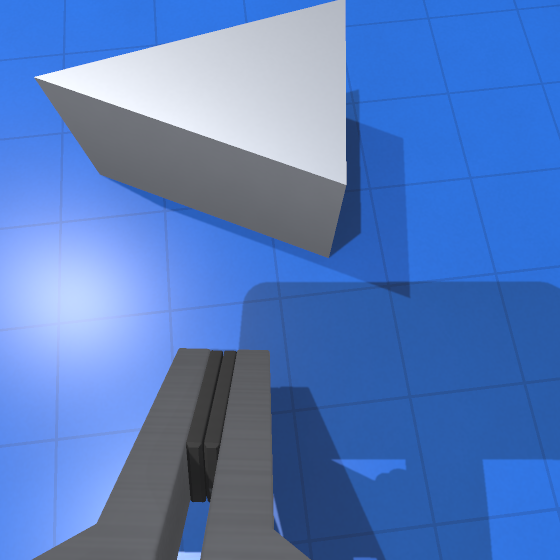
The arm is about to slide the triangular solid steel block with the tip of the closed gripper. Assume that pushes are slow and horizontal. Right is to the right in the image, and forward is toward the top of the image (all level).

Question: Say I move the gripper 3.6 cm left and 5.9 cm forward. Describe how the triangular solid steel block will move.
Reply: It slides, and turns clockwise by about 20° (seen from above).

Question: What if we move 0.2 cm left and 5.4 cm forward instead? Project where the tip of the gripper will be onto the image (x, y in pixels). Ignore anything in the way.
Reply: [222, 124]

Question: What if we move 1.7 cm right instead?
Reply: [314, 375]
